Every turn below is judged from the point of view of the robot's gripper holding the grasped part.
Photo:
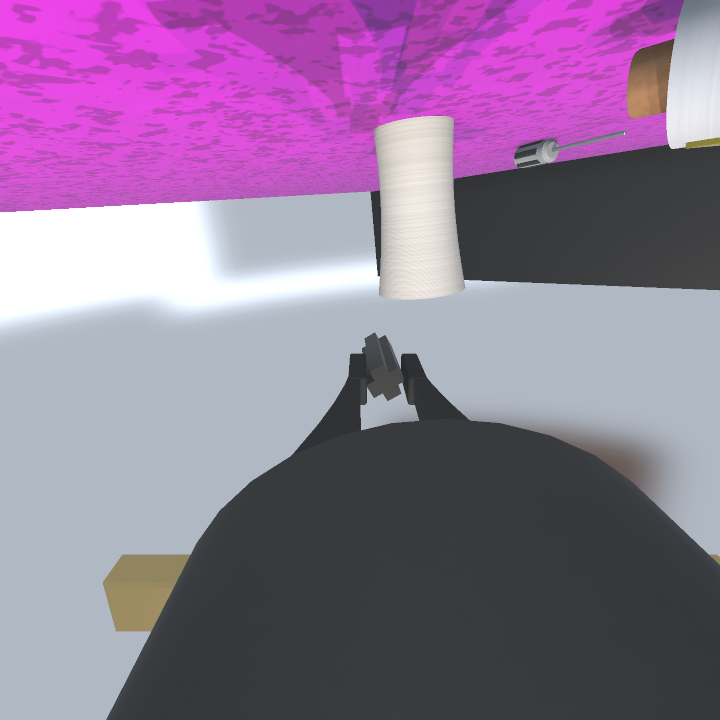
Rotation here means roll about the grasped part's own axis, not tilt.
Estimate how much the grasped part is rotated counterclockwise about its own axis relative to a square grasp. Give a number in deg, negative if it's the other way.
31
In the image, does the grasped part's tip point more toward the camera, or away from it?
away
